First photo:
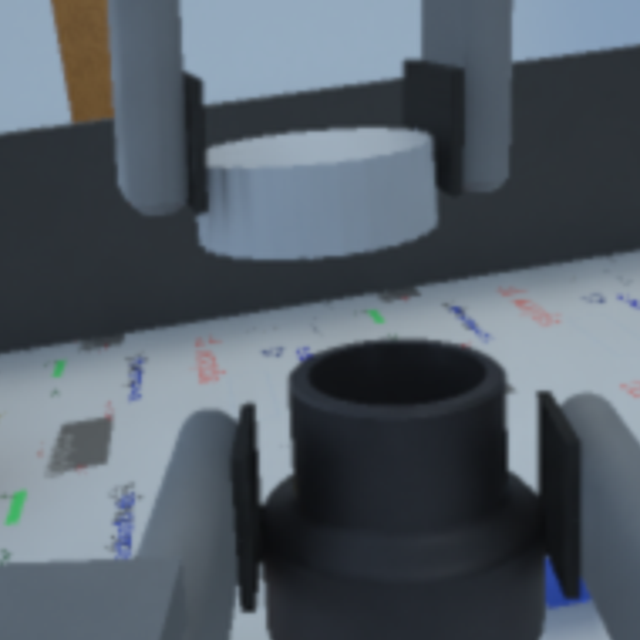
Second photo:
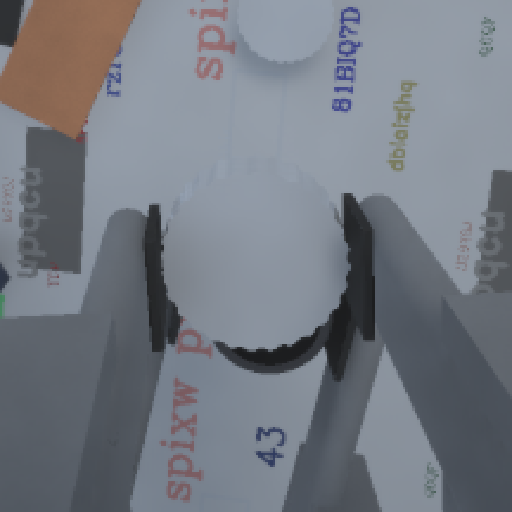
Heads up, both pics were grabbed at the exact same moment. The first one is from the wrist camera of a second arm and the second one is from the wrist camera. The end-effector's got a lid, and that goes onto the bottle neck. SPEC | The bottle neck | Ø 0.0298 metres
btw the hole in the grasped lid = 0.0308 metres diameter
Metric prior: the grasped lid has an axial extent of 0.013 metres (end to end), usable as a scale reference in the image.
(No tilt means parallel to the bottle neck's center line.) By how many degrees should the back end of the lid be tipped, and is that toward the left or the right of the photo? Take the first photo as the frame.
2°, toward the right.
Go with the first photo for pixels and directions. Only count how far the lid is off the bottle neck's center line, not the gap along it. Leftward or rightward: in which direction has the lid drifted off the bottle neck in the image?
Leftward
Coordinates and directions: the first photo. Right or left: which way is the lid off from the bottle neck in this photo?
It's off to the left.
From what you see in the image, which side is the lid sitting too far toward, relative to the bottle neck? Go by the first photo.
The left
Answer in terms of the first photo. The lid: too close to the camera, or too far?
Too far
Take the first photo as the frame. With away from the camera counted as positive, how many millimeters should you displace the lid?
-24 mm
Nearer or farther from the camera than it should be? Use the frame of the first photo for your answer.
farther
